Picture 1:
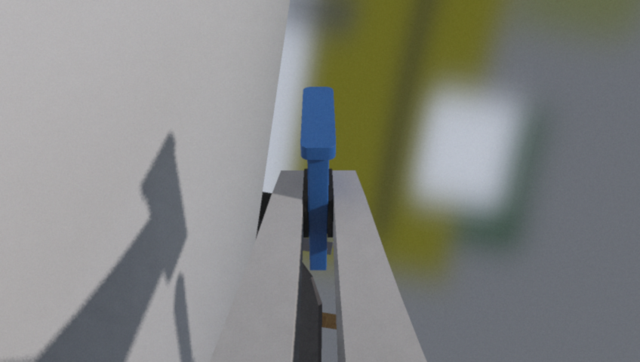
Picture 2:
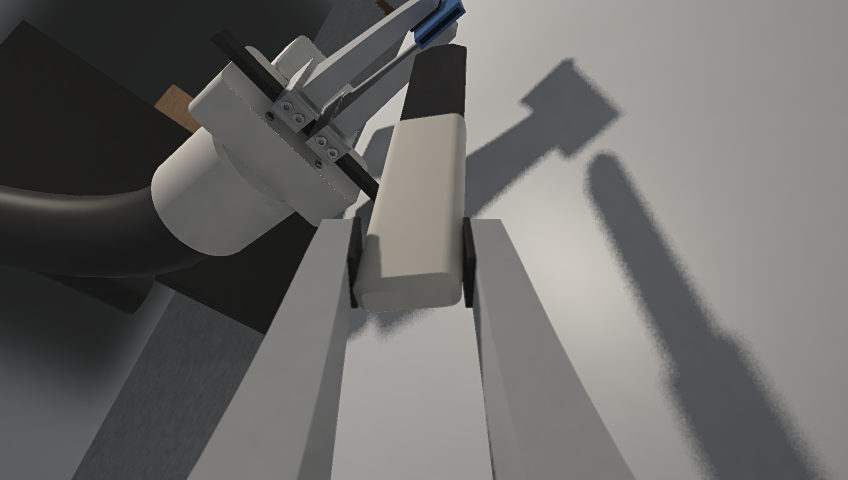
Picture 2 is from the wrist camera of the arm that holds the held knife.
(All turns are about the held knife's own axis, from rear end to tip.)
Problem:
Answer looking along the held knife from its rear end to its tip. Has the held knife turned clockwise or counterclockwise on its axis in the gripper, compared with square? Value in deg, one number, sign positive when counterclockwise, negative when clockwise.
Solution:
11
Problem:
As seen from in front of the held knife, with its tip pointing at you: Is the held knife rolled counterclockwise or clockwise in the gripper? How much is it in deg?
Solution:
11 degrees clockwise
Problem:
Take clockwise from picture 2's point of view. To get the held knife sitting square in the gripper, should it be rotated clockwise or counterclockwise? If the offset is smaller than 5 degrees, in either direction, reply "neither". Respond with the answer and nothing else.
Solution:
clockwise
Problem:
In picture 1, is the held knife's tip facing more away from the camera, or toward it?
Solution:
toward
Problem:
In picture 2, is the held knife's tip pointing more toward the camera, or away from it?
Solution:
away
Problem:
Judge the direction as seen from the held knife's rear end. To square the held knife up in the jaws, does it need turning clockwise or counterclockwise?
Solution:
clockwise
